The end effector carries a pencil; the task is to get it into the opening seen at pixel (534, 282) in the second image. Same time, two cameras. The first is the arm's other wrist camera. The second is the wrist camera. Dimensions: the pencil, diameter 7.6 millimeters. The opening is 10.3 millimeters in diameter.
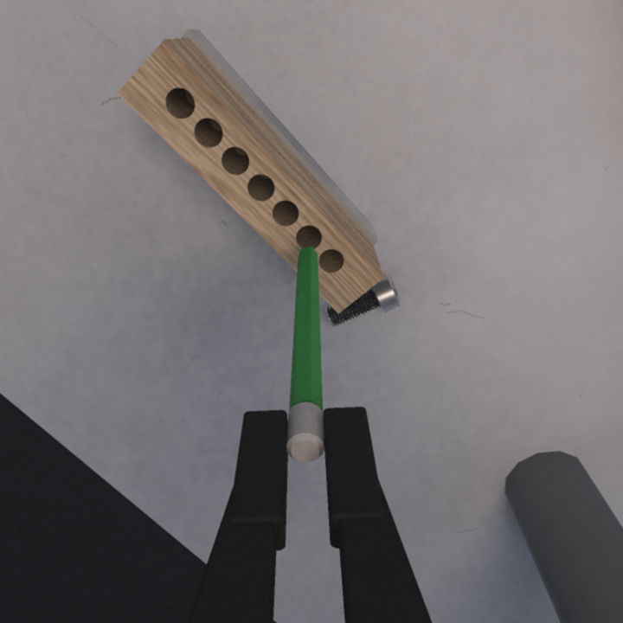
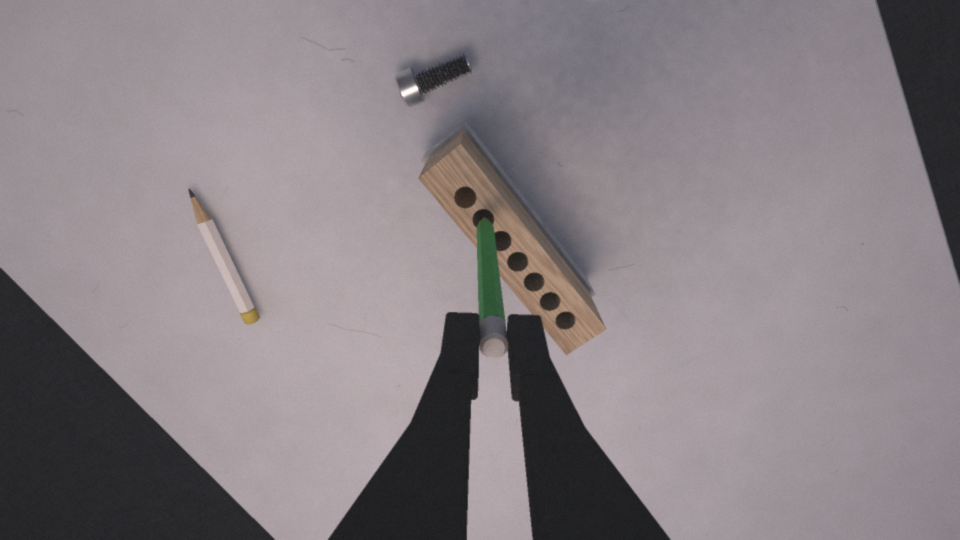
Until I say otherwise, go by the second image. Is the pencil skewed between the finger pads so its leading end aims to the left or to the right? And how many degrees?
Left, 1 deg
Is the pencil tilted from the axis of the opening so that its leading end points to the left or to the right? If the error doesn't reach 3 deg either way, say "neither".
neither
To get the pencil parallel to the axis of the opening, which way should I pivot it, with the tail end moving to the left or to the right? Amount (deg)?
Left, 1 deg
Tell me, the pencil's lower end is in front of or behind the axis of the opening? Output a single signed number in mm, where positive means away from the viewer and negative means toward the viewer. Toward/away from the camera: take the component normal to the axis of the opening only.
-36.7
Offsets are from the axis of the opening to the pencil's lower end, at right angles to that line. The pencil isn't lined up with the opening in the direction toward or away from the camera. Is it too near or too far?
Too near
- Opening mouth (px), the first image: [235, 161]
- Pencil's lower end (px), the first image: [308, 241]
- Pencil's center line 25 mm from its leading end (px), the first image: [307, 266]
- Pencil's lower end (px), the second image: [484, 217]
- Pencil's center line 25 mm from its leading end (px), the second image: [485, 234]
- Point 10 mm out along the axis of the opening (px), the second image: [536, 290]
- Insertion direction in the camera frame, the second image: [0.00, -0.37, 0.93]
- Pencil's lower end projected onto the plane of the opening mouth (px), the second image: [484, 217]
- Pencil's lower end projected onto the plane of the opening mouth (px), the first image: [308, 240]
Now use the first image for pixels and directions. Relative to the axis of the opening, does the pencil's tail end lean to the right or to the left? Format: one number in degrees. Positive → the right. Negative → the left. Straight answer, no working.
-1
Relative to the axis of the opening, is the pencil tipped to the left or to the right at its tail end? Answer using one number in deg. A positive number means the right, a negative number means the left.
-1
